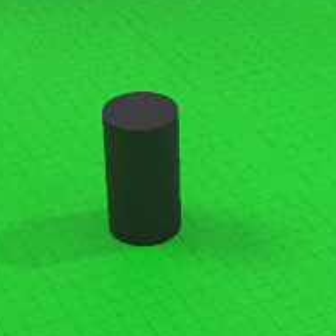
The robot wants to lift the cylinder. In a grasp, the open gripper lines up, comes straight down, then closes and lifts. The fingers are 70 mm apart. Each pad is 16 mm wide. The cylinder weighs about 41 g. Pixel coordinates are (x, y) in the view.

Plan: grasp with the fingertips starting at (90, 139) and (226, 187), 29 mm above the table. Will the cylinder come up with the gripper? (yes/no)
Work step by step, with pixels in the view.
Way in: clear.
The fingers overlap it by 28 mm from their tips.
Width at the pads: 30 mm
Once gripped, the pads press on it head-on.
Weight: about 41 g
Center of mass: (142, 169), 7 mm horizontally from the middle of where it's gripped
The pads can hold that.
Answer: yes
